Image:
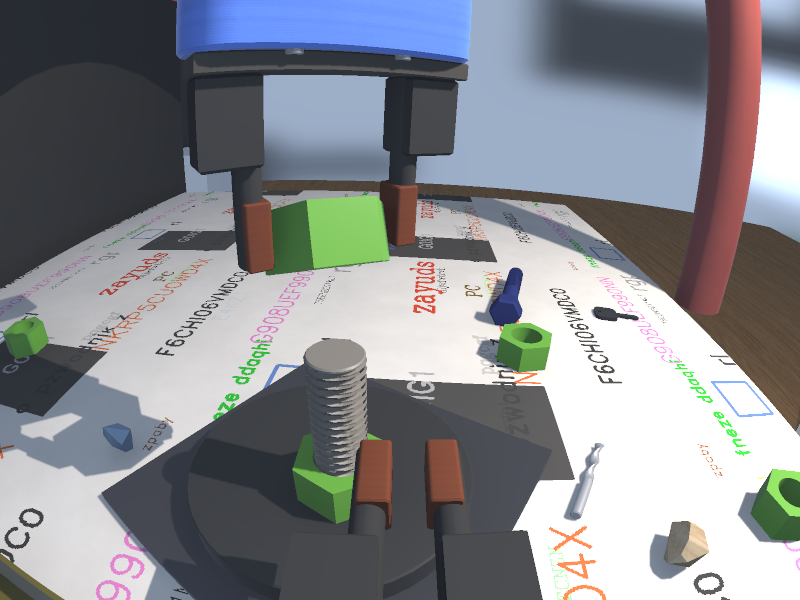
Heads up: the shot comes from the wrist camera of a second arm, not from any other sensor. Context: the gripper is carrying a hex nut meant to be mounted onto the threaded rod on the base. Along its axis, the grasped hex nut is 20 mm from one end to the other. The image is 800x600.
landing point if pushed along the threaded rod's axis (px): (333, 352)
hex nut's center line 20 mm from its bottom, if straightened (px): (329, 209)
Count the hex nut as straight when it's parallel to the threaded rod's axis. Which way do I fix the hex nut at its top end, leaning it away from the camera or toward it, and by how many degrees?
Toward the camera, 21°
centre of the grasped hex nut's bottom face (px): (330, 267)
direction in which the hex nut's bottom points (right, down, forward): [0.11, 0.99, 0.11]
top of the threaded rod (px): (334, 353)
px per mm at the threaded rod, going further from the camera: 1.4
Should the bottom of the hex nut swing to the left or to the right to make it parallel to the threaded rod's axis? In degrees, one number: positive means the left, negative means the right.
5
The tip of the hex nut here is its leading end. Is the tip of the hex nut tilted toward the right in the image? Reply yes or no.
yes
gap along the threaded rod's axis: 33.1 mm
